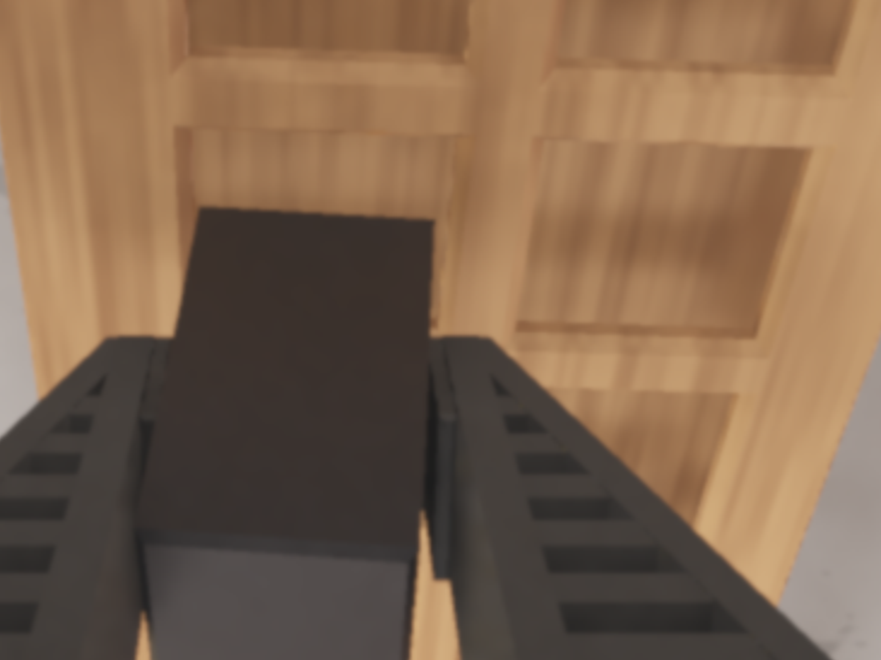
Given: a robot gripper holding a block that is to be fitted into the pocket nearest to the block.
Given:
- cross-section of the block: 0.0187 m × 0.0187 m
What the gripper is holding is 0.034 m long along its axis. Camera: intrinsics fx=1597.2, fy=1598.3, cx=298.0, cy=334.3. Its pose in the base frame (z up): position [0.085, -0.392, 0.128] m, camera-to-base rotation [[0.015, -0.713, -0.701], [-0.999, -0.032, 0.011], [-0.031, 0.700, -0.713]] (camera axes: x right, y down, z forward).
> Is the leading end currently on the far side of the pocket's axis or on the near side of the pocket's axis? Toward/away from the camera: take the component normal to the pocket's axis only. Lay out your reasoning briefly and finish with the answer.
Leading end at (316, 291), pocket at (320, 244)
Gap along the axis ≈ 10.8 mm
Pushed straight in, it lands at (319, 207)
Its miss has a component of 36.4 px to the near side
Scale that way ≈ 8.56 px/mm
Offset = 36.4 / 8.56 = 4.3 mm
So: Near side

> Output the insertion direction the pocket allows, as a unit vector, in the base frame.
[0.00, 0.00, -1.00]

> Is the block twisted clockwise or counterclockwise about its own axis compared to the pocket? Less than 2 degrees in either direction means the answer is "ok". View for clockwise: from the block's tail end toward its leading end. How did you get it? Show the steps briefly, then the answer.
Across its leading end, its midline runs from (214, 285) to (419, 297)
Matched to the pocket, that would run from (214, 284) to (419, 298)
So it's rolled about 1° counterclockwise
So: ok

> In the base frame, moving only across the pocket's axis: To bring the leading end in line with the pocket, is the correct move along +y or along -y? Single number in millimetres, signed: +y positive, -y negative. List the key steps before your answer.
Move right ≈ 0.2 mm, along [0.00, -1.00, 0.00]
Move to the far side ≈ 4.2 mm, along [-1.00, 0.00, 0.00]
y: 0.2 × -1.0 + 4.2 × 0.0 = -0.2 mm
So: -0.2

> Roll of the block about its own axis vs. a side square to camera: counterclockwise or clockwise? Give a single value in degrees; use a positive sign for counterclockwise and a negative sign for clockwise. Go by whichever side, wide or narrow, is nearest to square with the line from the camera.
4

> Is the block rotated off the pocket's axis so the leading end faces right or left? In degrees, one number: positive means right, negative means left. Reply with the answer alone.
3

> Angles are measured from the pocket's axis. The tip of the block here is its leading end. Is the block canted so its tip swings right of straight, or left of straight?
Right

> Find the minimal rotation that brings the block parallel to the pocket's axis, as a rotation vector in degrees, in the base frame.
[3, 1, 0]

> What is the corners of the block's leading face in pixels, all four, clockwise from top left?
(210, 207), (425, 219), (414, 368), (217, 356)

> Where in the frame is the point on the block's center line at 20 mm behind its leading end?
(294, 476)

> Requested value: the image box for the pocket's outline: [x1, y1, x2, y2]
[188, 138, 458, 338]

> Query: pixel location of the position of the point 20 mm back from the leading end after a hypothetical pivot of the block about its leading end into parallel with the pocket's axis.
(310, 474)

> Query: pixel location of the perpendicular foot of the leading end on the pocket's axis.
(317, 328)
